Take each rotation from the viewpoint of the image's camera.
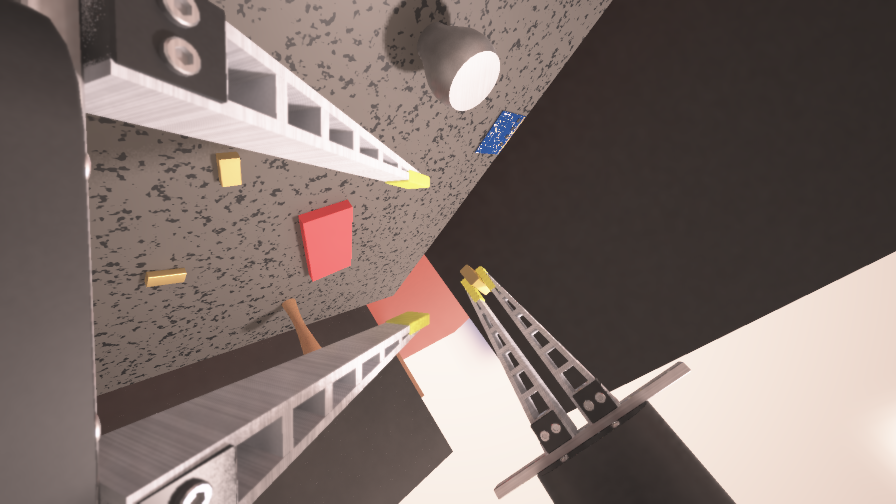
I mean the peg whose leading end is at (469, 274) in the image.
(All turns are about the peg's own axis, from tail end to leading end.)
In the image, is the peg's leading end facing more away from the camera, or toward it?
toward
